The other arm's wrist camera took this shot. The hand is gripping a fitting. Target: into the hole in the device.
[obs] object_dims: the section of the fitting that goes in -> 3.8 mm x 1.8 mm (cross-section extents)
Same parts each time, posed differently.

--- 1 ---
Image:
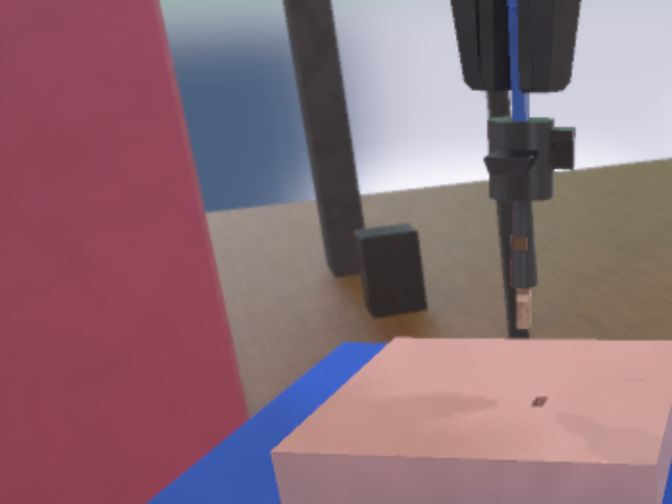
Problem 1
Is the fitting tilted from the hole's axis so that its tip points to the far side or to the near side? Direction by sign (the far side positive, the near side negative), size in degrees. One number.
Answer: -1.4

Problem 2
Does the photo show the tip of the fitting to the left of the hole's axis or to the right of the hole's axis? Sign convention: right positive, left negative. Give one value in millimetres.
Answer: -1

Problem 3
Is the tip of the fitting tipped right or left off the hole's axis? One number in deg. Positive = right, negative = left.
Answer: -3.7
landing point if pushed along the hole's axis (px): (530, 401)

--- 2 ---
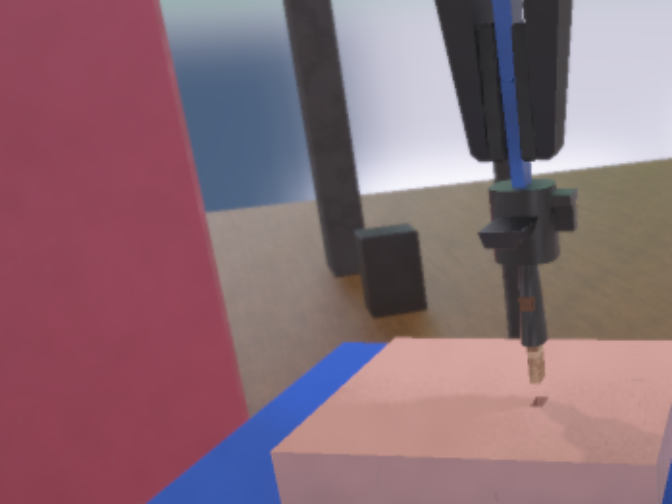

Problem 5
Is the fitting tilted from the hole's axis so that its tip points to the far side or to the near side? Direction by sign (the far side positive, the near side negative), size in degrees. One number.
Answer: 0.0

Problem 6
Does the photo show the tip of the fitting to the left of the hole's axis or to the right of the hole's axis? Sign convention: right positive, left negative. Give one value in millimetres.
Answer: 0

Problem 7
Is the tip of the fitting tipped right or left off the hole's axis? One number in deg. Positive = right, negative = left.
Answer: 0.0
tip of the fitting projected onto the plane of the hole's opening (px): (539, 401)

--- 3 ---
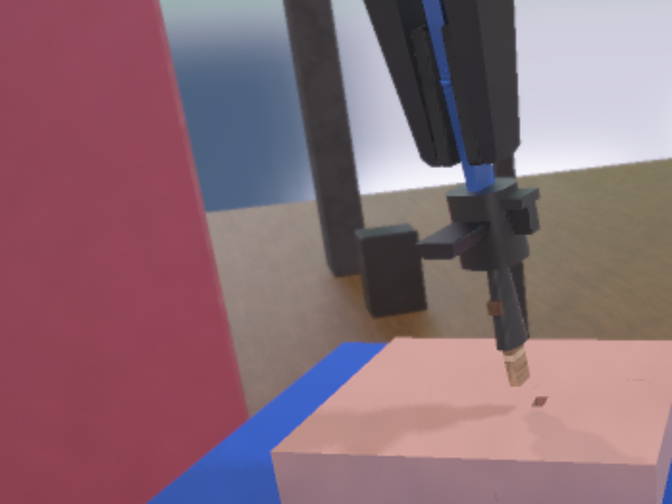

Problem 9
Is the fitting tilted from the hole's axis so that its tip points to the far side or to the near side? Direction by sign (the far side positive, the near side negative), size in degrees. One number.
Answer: 2.2

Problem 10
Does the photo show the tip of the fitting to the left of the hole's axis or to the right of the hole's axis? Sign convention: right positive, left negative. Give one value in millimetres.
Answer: -3

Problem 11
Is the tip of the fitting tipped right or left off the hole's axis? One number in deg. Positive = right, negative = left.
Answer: 5.6
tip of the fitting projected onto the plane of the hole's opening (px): (522, 408)

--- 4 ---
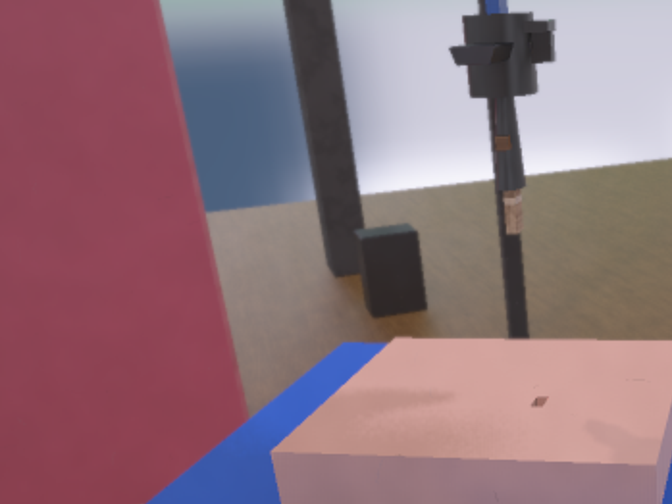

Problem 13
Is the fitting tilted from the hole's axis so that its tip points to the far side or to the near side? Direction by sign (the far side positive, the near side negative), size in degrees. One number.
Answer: -0.6

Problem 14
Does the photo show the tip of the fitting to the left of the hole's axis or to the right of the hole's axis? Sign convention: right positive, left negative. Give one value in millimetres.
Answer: -2

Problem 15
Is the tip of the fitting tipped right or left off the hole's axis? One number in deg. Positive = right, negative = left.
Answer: -0.2
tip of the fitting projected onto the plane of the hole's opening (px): (528, 393)

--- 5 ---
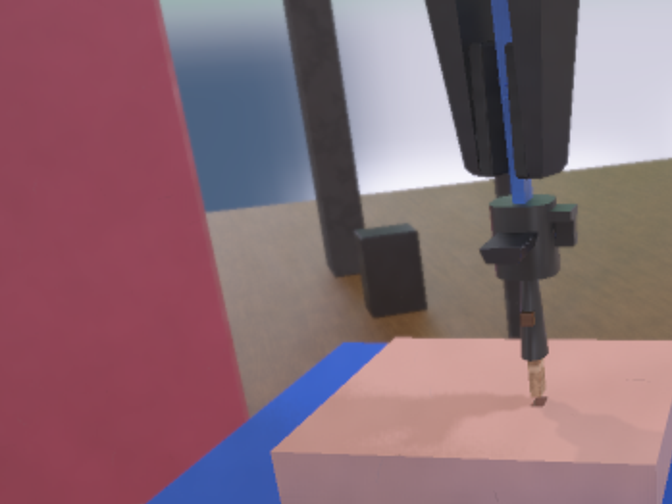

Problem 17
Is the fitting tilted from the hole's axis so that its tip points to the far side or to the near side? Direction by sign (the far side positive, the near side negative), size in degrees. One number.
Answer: -0.3

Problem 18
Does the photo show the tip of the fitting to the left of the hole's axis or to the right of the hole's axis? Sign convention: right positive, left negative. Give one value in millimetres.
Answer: 0

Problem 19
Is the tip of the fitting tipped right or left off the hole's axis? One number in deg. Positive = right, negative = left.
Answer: 0.0
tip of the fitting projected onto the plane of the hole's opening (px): (538, 401)
